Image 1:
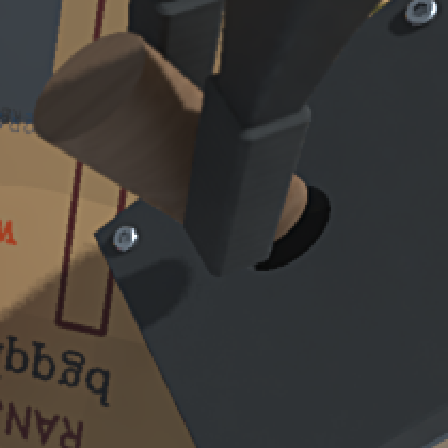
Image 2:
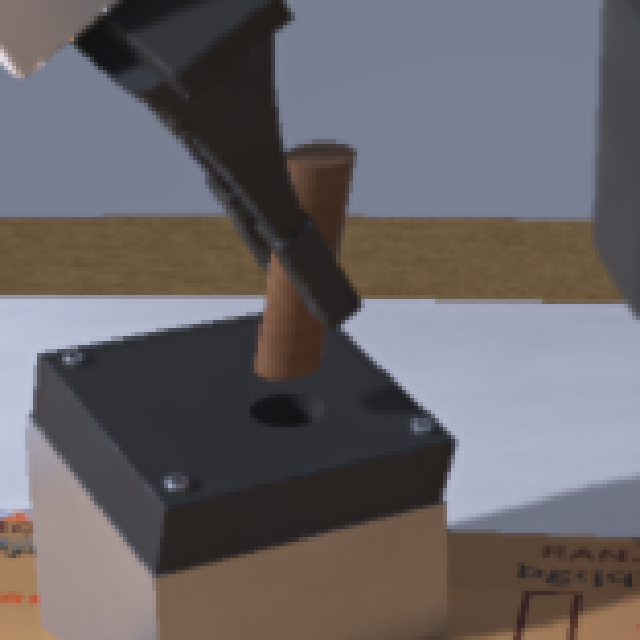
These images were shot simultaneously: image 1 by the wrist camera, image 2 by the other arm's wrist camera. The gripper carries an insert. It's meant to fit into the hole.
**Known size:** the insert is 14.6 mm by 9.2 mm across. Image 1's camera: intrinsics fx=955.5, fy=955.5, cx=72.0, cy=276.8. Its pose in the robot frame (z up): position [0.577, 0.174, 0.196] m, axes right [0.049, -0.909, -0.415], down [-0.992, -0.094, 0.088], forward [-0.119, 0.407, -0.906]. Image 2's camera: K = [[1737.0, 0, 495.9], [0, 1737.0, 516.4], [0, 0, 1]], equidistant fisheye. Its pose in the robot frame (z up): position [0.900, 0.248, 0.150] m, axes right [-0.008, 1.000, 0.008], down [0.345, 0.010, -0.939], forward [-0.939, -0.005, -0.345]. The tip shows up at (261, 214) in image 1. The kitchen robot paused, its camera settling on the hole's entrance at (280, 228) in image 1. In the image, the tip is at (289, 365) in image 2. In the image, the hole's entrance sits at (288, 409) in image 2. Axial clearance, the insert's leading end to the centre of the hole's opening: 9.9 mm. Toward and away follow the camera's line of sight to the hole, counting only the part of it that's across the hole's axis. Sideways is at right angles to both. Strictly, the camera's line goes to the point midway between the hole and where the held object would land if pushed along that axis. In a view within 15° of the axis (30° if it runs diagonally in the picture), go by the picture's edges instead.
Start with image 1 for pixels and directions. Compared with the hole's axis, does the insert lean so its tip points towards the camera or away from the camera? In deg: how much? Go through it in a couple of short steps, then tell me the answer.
If it were straight, the insert would be seen about 29° from end-on
It's seen about 28° from end-on
Its rear end leans 29 - 28 = 1° towards the camera, so its tip points away from the camera
Answer: 1° away
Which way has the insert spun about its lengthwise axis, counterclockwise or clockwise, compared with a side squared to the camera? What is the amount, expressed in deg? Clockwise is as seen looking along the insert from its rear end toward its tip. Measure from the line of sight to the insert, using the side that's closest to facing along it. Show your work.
Across its tip, its midline runs from (221, 244) to (303, 184)
Square to the camera, that would run from (230, 255) to (293, 173)
So it's rolled about 19° clockwise
Answer: 19° clockwise
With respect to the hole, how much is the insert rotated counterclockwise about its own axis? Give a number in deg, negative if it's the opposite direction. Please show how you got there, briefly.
Across its tip, its midline runs from (221, 244) to (303, 184)
Matched to the hole, that would run from (220, 243) to (304, 185)
So it's rolled about 1° counterclockwise
Answer: 1
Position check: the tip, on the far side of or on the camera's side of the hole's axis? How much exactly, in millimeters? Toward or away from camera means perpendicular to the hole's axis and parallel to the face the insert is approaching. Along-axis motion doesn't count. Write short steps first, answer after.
Image 1: tip at (261, 214), hole at (280, 228)
Image 2: tip at (289, 365), hole at (288, 409)
Let g be the gap along the axis, d the offset away from image 1's camera, and s the offset downward in image 1
s ≈ -0.2 mm
In image 1 it looks 3.3 mm out along the axis: 0.46 g + 0.89 d = 3.3
In image 2 it looks 8.6 mm out along the axis: 0.84 g - 0.25 d + 0.48 s = 8.6
Solving: g = 9.9 mm, d = -1.4 mm
Answer: 1.4 mm to the camera's side
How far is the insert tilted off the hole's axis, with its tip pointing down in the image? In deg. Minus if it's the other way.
2
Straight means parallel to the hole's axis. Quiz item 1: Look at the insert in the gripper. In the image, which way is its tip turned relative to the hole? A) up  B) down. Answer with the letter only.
B
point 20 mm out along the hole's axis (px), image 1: (220, 192)
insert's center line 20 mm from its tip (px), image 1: (200, 170)
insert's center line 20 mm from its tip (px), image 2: (301, 278)
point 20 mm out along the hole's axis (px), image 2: (304, 324)
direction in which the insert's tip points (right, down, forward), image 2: [-0.19, 0.78, 0.60]
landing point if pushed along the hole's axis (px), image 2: (281, 407)
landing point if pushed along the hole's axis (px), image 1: (289, 231)
